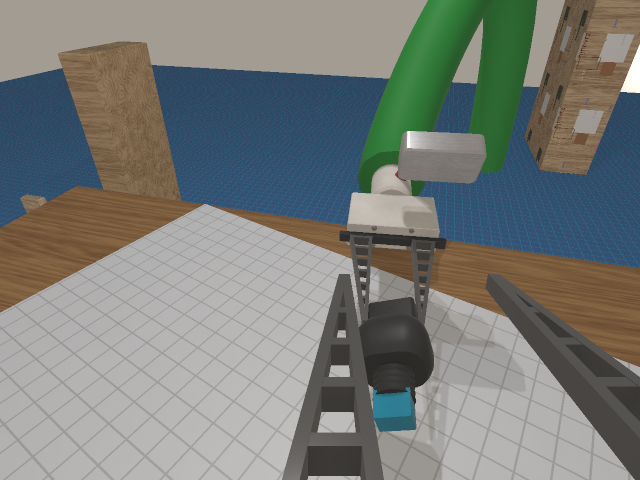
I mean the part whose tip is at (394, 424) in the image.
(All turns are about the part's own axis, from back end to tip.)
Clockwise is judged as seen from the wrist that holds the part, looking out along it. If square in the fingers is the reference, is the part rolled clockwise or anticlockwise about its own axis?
clockwise
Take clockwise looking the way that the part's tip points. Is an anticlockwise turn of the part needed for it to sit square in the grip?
yes
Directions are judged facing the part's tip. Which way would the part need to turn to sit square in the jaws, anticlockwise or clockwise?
clockwise
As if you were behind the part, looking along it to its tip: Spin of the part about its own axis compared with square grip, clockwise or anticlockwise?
clockwise
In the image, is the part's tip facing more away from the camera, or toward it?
toward
